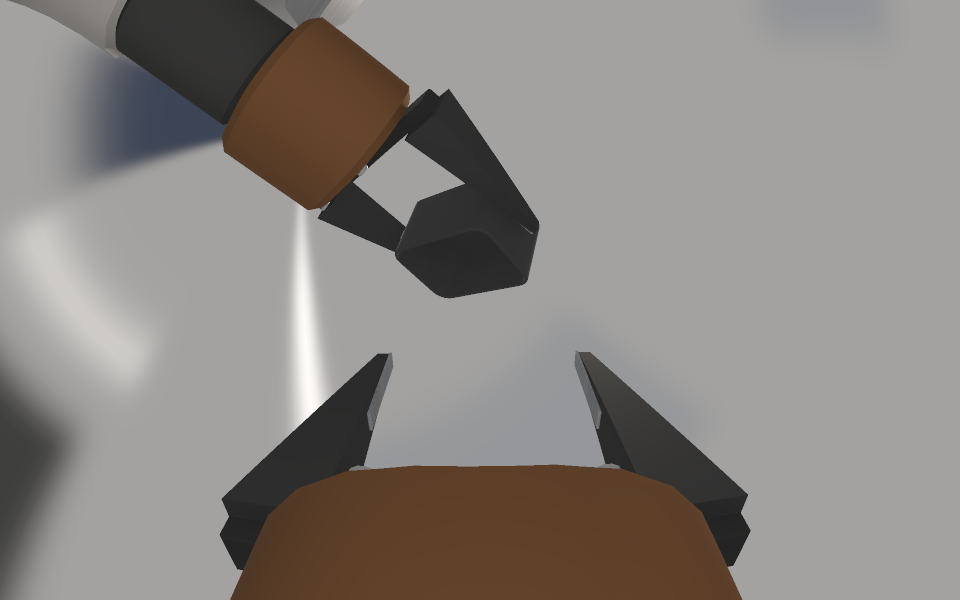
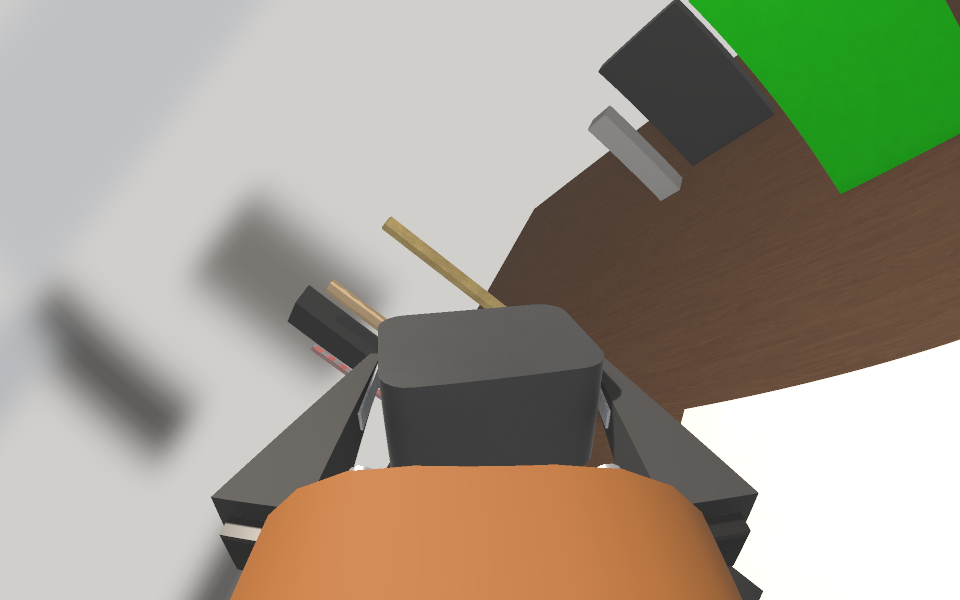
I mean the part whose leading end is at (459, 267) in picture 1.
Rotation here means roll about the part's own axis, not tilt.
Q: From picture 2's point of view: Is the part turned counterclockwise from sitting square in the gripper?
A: yes

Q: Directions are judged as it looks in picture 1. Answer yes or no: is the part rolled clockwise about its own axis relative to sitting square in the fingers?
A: yes

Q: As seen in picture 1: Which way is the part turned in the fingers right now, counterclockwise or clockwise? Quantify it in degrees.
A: 11 degrees clockwise
